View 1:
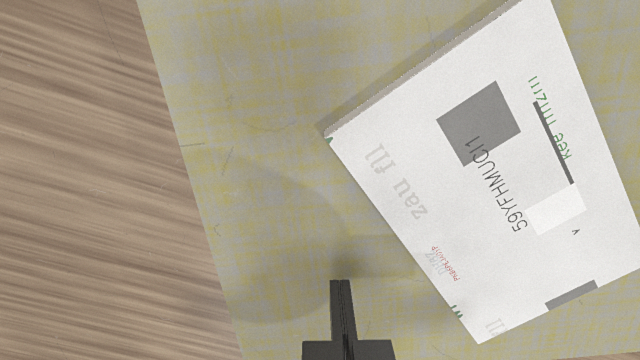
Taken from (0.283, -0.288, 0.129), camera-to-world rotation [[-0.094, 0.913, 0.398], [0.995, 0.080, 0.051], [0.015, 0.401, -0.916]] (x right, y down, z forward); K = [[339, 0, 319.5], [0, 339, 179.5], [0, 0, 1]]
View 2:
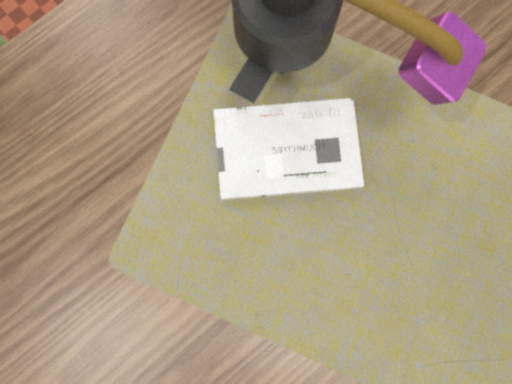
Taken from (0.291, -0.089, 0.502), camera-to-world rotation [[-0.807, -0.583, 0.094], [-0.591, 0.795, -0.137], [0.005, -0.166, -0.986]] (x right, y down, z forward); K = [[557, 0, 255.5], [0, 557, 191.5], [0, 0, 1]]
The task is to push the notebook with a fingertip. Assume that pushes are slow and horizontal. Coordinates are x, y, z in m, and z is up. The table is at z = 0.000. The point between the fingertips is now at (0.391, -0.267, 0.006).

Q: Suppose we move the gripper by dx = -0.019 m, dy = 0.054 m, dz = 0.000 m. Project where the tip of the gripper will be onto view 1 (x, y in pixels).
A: (464, 267)

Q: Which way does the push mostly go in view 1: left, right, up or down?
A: right

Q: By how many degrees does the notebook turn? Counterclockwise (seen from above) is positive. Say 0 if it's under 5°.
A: 15

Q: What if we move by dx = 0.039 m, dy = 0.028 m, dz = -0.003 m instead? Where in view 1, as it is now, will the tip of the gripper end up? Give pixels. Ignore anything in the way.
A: (383, 350)
